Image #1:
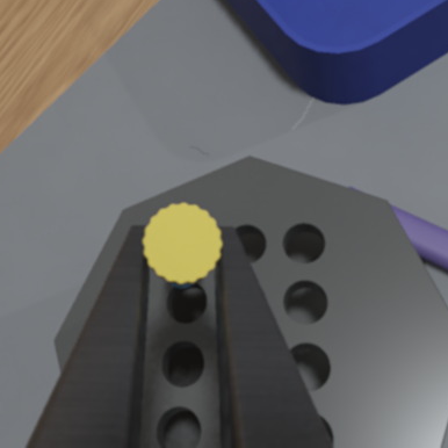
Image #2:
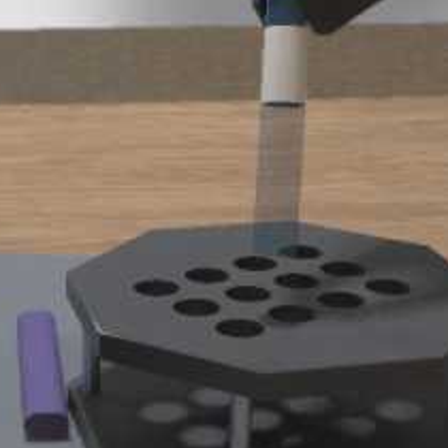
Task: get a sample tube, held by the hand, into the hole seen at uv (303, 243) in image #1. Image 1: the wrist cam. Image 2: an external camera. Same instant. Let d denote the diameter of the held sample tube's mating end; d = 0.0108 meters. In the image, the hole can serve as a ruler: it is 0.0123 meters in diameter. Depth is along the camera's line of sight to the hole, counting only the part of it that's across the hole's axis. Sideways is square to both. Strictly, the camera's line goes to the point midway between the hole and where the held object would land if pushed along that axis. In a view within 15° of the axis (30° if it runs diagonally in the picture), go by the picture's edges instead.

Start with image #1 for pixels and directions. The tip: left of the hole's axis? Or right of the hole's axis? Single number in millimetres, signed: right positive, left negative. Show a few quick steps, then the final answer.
Tip at [182, 268], hole at [303, 243]
Gap along the axis ≈ 16.0 mm
Pushed straight in, it lands at [195, 285]
Its miss has a component of 115.6 px left
Scale that way ≈ 3.42 px/mm
Offset = 115.6 / 3.42 = 33.8 mm
Answer: -33.8
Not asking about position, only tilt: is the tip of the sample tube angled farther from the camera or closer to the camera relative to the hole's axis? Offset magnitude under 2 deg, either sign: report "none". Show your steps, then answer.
Tip at [182, 268]
50 mm back along its center line: [182, 254]
If it were straight, that would be at [125, 194]
The difference has a component of 72.2 px closer to the camera
At about 4.26 px/mm, that's 72.2 / 4.26 = 16.9 mm
Its upper end leans asin(16.9 / 50) = 20° that way, so its tip points farther from the camera
Answer: Farther
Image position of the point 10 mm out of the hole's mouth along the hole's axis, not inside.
[300, 230]
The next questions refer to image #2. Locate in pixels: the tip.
[274, 254]
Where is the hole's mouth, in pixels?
[156, 287]
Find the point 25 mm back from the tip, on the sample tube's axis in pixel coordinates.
[280, 153]
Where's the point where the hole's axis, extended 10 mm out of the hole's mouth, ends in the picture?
[157, 252]
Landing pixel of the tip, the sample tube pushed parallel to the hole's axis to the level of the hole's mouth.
[271, 314]
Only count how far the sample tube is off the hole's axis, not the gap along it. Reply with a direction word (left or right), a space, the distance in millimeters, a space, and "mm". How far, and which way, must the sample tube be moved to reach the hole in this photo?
left 29.7 mm
